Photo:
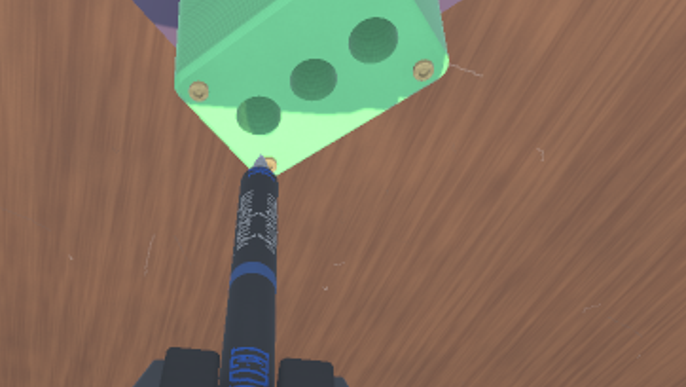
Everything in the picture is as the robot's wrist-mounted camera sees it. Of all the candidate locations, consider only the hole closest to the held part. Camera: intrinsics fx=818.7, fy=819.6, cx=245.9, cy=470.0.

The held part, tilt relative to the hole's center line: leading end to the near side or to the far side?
Far side
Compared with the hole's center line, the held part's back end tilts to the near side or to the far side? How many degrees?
Near side, 21°
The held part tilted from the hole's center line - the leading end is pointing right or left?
Right
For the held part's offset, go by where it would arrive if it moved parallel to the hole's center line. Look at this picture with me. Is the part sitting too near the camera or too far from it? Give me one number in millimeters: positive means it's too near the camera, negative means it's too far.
-1 mm
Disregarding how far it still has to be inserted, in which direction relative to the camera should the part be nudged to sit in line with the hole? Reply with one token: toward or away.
toward
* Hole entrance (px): (258, 116)
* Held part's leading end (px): (261, 155)
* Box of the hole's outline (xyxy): [236, 96, 281, 135]
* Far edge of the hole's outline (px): (258, 135)
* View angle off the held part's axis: 20°
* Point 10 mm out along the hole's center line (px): (258, 145)
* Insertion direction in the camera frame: [0.00, -0.88, 0.47]
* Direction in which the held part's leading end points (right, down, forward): [0.04, -0.65, 0.76]
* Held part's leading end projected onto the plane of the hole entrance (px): (260, 120)
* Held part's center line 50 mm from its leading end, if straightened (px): (262, 327)
